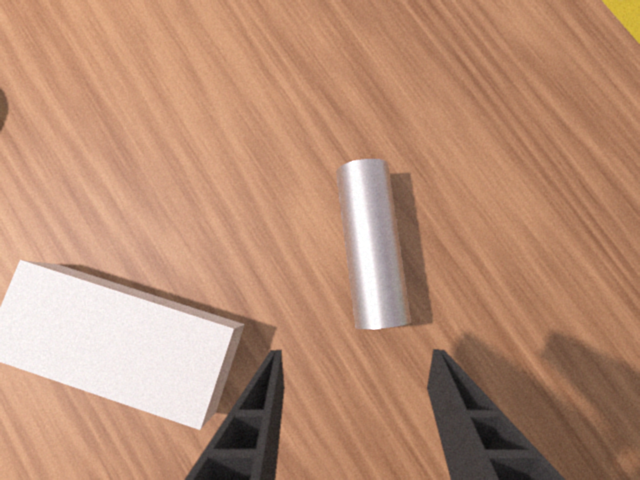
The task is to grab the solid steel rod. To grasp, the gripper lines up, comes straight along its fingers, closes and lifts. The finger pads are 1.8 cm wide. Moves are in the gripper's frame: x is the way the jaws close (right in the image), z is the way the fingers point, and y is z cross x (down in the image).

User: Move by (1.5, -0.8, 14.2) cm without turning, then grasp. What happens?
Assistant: It swings in the fingers, since they grip too far from its center of mass.

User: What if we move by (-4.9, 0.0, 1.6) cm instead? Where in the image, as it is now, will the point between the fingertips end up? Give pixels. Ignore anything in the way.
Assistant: (225, 336)

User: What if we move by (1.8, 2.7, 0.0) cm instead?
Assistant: (403, 421)

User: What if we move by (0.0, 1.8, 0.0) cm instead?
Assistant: (354, 404)

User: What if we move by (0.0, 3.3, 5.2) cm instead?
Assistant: (346, 337)

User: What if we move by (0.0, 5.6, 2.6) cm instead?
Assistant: (348, 412)

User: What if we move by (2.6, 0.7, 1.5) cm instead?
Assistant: (421, 352)

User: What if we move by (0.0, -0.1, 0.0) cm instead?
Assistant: (356, 366)
